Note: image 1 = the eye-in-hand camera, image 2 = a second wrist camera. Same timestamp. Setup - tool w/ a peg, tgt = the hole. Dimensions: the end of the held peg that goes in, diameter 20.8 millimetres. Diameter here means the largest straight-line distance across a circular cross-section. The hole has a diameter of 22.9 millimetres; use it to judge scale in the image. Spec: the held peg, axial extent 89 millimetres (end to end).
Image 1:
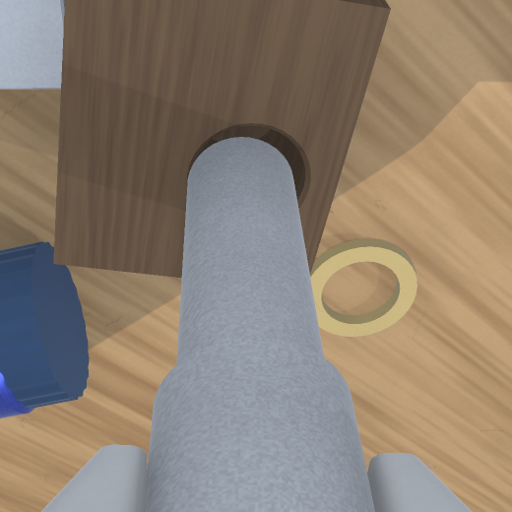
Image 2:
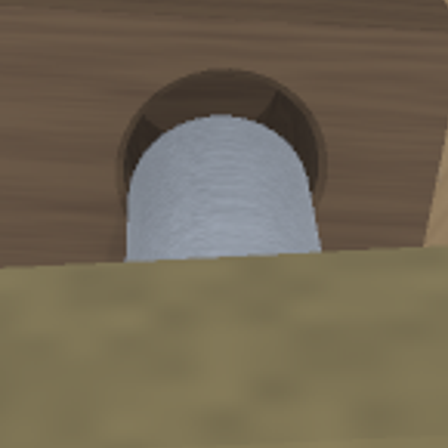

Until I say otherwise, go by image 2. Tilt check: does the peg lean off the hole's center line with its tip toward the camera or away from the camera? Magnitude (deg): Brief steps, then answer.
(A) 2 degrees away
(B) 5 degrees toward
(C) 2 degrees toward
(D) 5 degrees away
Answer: If it were straight, the peg would be seen about 25° from end-on
It's seen about 27° from end-on
Its rear end leans 27 - 25 = 2° away from the camera, so its tip points toward the camera
Answer: C
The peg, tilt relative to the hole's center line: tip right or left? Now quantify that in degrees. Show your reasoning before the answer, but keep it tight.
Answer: Tip at (218, 201)
10 mm back along its center line: (221, 243)
If it were straight, that would be at (224, 240)
The difference has a component of 3.5 px left
At about 9.18 px/mm, that's 3.5 / 9.18 = 0.4 mm
Its rear end leans asin(0.4 / 10) = 2° that way, so its tip points right
Answer: Right, 2 degrees
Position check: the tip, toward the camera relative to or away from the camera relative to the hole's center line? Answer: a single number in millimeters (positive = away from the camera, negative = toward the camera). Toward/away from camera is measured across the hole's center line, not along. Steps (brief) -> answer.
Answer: Image 2: tip at (218, 201), hole at (221, 173)
Image 1: tip at (240, 187), hole at (248, 181)
Let g be the gap along the axis, d the offset away from image 2's camera, and s the offset to the right in image 2
s ≈ -0.8 mm
In image 2 it looks 3.0 mm out along the axis: 0.4 g + 0.92 d + 0.01 s = 3.0
In image 1 it looks 0.8 mm out along the axis: 0.49 g - 0.08 d + 0.87 s = 0.8
Solving: g = 3.3 mm, d = 1.8 mm
Answer: 1.8
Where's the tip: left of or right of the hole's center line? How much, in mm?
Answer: Left, 0.8 mm
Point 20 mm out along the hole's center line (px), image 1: (257, 236)
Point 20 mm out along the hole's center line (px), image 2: (234, 251)
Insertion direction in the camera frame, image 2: [-0.03, -0.58, 0.81]
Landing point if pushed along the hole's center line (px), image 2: (216, 189)
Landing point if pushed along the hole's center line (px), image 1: (239, 178)
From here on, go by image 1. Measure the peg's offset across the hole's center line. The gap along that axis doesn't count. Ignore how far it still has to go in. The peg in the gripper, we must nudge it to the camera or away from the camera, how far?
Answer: Away from the camera, 1.0 mm.
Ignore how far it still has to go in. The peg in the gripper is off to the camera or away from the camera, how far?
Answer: To the camera, 1.0 mm.
